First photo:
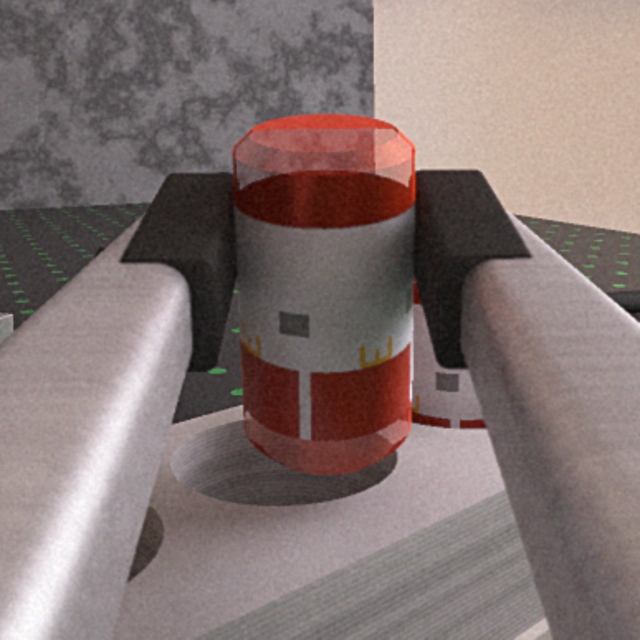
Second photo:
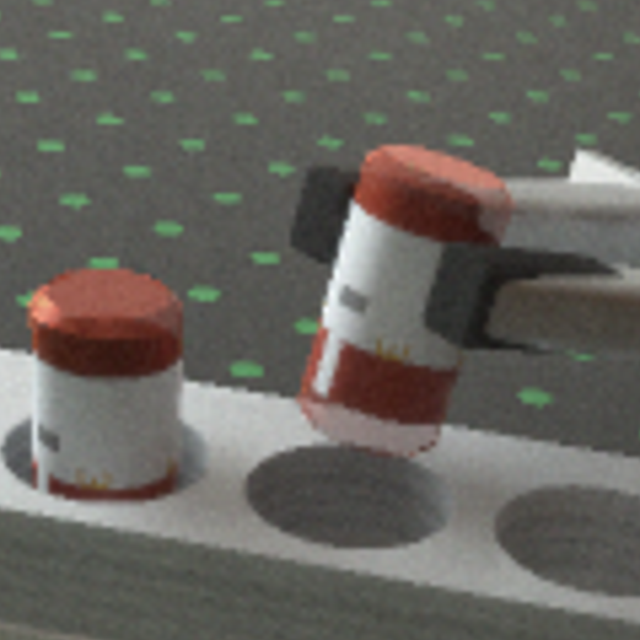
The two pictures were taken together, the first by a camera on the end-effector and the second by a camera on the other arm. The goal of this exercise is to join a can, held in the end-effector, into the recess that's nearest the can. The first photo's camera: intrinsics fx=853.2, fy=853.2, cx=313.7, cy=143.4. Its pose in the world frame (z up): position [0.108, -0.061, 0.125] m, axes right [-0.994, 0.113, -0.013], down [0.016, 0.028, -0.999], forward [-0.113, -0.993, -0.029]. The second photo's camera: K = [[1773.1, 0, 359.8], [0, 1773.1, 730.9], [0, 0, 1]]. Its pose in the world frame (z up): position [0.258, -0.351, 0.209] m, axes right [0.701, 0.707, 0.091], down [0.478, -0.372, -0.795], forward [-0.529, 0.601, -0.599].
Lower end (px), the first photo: (327, 431)
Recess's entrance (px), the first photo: (284, 455)
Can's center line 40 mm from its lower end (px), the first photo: (323, 138)
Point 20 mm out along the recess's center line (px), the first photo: (282, 313)
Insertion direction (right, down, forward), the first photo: [0.01, 1.00, 0.03]
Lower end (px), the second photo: (364, 432)
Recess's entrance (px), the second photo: (349, 494)
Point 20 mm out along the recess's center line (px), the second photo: (362, 371)
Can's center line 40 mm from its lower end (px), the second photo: (442, 172)
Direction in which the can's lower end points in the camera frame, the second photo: [-0.28, 0.85, 0.46]
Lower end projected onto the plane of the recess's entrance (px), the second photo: (360, 466)
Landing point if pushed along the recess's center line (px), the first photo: (328, 474)

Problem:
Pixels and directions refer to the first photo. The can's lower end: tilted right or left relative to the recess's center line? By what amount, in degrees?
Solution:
0°

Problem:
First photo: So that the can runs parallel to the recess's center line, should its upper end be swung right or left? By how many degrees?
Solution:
0°

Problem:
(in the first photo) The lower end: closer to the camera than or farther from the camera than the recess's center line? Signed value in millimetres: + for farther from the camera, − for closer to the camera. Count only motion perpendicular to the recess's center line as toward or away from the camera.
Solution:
-6.9

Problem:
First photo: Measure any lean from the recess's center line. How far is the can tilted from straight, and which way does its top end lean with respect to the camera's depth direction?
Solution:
14 degrees, top end toward the camera

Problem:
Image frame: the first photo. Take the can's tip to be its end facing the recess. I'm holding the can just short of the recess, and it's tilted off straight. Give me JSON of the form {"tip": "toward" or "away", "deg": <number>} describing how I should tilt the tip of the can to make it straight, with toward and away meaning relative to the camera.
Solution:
{"tip": "toward", "deg": 14}
